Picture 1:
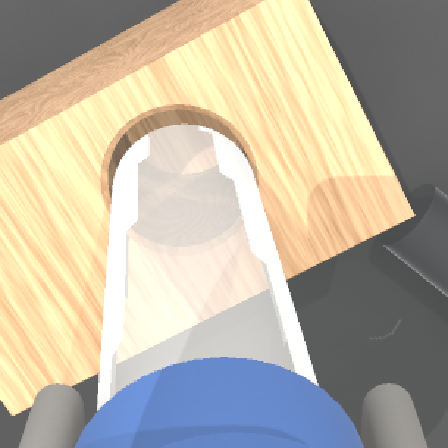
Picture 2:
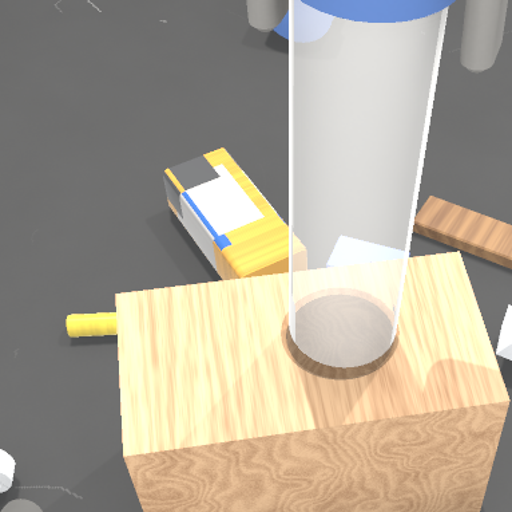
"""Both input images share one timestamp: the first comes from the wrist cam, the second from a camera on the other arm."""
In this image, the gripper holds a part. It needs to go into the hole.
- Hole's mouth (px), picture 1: (179, 182)
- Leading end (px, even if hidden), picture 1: (183, 192)
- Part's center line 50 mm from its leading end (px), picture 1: (197, 305)
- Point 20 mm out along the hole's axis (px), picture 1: (177, 217)
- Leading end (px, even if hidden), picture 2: (342, 325)
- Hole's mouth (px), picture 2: (340, 332)
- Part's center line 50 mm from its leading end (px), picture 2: (354, 175)
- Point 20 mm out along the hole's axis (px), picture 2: (340, 278)
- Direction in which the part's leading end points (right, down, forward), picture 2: [-0.06, 0.54, 0.84]
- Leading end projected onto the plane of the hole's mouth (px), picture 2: (342, 335)
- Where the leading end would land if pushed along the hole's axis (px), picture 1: (184, 186)
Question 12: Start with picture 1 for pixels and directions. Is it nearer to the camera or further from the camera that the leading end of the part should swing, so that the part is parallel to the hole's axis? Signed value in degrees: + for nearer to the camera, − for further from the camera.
-1
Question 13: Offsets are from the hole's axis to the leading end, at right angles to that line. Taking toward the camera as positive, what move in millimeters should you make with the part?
1 mm
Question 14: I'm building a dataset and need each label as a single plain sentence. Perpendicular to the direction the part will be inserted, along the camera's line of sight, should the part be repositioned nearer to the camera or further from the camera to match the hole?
It should be repositioned nearer to the camera.
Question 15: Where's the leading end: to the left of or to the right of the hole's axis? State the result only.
Right
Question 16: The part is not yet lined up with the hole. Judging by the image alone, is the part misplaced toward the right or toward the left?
Toward the right
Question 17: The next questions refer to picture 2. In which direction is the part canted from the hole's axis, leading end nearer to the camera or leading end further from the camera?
Further
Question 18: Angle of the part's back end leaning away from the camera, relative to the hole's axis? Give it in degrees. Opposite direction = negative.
-2
